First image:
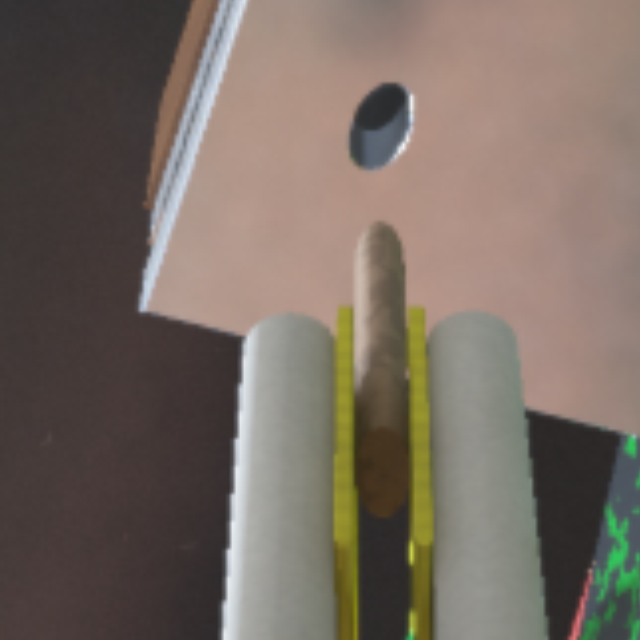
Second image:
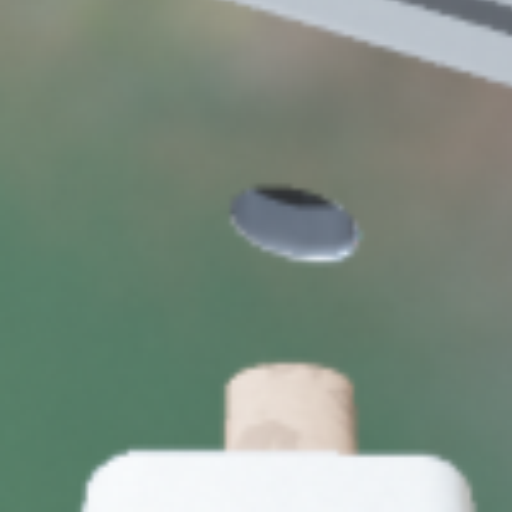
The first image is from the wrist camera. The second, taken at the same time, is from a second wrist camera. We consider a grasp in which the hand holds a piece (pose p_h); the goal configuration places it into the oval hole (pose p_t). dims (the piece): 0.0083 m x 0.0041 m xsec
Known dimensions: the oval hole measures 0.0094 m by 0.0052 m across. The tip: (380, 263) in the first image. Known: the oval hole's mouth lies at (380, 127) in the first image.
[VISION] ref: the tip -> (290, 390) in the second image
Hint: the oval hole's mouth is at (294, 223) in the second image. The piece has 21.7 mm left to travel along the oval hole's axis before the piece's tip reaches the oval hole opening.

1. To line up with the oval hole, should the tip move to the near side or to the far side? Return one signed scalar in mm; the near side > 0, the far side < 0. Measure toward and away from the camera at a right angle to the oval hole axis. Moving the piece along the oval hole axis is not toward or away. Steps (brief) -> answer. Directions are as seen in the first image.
The first image: tip at (380, 263), oval hole at (380, 127)
The second image: tip at (290, 390), oval hole at (294, 223)
Let g be the gap along the axis, d the offset away from the first image's camera, and s the offset to the right in the first image
s ≈ -0.2 mm
In the first image it looks 11.4 mm out along the axis: 0.5 g + 0.87 d = 11.4
In the second image it looks -0.6 mm across the axis (right is positive): -1.0 d - 0.04 s = -0.6
Solving: g = 21.7 mm, d = 0.6 mm
Answer: +0.6
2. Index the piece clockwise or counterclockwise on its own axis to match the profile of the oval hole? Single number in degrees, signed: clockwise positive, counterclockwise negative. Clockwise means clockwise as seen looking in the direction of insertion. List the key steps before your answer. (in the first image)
Across its tip, its midline runs from (355, 263) to (404, 263)
Matched to the oval hole, that would run from (356, 257) to (403, 269)
So it's rolled about 18° counterclockwise
Answer: +18
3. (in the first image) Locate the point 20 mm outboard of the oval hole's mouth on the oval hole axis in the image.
(382, 246)
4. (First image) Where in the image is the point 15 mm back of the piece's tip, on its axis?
(381, 369)
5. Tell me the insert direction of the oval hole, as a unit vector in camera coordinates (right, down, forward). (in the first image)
[0.00, -0.40, 0.91]
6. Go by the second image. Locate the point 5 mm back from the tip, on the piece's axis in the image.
(291, 434)
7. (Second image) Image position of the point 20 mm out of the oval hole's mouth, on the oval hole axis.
(298, 379)
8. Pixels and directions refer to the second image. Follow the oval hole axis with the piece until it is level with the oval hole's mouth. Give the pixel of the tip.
(286, 220)
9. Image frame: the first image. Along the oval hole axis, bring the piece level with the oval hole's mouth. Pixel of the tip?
(378, 132)
